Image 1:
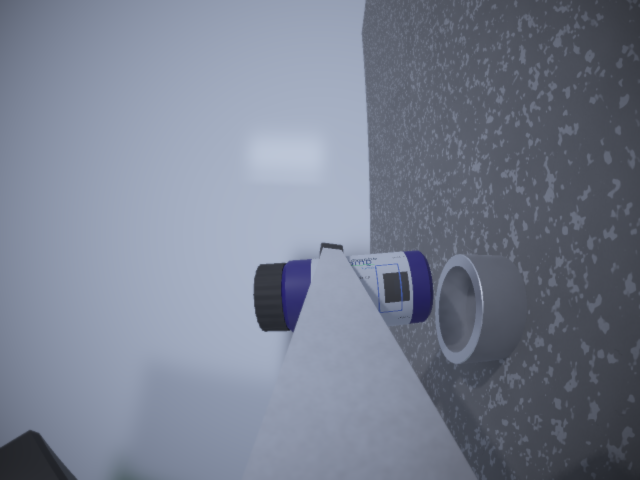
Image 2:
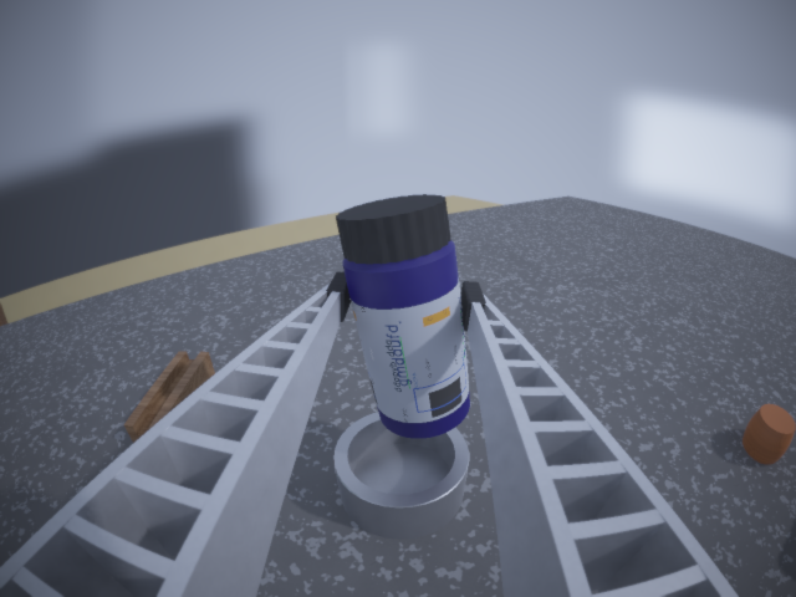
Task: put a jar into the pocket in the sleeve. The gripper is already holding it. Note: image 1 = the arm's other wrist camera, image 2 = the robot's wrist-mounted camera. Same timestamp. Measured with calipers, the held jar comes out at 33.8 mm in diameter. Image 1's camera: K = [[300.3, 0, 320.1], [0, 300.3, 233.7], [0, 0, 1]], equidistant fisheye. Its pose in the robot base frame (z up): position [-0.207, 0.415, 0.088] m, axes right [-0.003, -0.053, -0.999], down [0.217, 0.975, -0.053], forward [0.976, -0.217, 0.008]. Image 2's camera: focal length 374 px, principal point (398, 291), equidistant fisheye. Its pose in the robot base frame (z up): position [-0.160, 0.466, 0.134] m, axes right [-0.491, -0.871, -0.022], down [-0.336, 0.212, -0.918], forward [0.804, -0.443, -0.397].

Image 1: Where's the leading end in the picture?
(423, 285)

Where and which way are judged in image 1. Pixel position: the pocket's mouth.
(454, 309)

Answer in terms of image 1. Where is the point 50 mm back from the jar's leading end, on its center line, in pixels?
(317, 295)

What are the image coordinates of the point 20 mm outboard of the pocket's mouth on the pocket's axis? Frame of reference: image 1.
(416, 309)

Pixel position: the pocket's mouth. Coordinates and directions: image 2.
(401, 451)

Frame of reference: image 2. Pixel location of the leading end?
(424, 410)

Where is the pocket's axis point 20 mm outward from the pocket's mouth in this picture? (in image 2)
(400, 414)

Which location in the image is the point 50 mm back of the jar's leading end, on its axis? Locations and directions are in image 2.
(404, 286)

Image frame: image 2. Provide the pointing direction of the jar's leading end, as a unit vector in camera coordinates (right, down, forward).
[0.16, 0.91, 0.38]

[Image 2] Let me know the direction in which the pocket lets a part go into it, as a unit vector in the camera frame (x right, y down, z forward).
[0.02, 0.92, 0.40]

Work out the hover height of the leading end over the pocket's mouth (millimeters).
16.1 mm

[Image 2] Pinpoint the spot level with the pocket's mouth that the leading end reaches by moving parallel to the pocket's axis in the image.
(424, 439)

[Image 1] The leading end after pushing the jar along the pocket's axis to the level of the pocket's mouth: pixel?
(454, 286)

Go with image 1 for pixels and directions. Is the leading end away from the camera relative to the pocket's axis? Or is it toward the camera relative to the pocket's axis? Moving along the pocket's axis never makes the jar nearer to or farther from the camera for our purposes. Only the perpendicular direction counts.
Away

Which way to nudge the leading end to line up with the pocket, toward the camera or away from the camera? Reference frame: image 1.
Toward

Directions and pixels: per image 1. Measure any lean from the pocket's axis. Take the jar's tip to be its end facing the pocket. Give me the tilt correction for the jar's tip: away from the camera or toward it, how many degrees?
Away from the camera, 4°

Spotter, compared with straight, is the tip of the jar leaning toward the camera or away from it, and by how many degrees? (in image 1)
Toward the camera, 4°

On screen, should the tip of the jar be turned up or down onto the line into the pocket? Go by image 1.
down

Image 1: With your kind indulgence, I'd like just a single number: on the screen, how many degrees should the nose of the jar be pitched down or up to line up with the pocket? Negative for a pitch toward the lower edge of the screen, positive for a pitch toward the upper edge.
-7°

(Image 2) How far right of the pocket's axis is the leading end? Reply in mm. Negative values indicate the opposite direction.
9.0

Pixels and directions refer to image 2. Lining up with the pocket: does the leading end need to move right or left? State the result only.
Left
